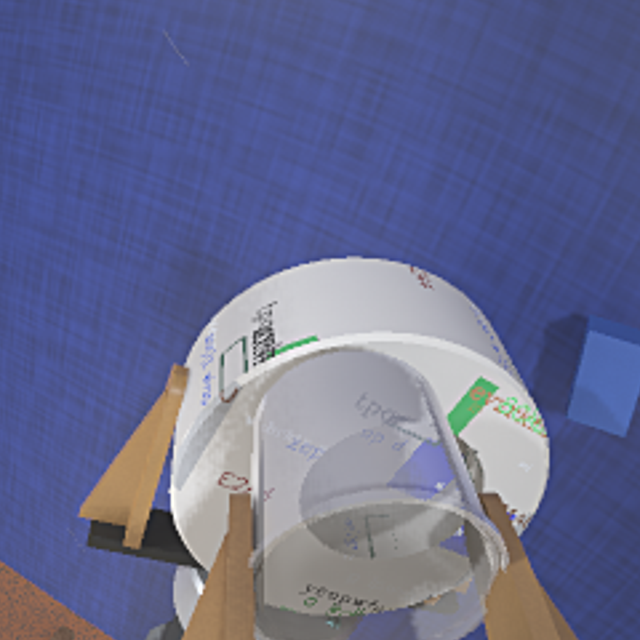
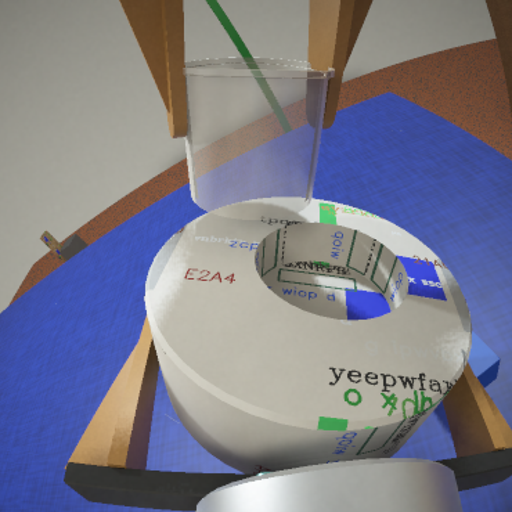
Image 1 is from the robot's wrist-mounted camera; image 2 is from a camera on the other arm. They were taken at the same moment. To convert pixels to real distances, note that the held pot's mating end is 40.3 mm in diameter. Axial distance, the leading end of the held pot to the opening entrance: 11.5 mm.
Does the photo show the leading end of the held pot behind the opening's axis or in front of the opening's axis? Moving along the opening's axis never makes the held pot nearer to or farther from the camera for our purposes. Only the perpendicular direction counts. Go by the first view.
in front

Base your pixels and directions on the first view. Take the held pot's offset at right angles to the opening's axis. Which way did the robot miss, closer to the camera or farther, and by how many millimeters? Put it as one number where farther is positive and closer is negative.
-34 mm

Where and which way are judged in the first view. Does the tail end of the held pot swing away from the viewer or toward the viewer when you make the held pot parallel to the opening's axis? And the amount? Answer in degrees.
0 deg
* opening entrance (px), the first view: (393, 497)
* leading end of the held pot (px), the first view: (348, 431)
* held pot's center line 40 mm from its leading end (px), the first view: (375, 581)
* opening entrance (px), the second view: (333, 263)
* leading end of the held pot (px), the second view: (251, 190)
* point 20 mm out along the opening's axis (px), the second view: (345, 205)
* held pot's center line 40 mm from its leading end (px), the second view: (253, 72)
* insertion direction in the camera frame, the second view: [0.00, 0.67, 0.74]
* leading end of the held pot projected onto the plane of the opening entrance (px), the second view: (250, 219)
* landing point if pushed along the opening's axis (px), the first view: (341, 399)

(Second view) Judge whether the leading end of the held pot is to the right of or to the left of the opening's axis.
left

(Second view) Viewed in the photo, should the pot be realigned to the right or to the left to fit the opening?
Right

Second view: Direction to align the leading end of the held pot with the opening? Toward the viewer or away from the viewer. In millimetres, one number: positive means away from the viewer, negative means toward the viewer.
-20

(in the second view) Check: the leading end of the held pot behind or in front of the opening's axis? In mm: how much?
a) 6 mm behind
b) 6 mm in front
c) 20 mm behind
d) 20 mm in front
c
